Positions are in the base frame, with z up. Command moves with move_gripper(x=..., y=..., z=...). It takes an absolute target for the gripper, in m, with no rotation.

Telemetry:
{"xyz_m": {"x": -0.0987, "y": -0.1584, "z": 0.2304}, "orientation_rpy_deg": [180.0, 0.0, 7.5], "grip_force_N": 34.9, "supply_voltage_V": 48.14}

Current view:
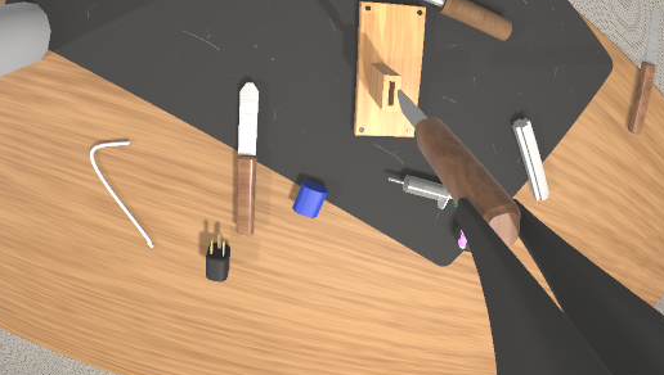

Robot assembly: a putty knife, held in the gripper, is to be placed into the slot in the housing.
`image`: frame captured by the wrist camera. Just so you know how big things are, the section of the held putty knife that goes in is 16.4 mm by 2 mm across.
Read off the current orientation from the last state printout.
[180.0, 0.0, 7.5]
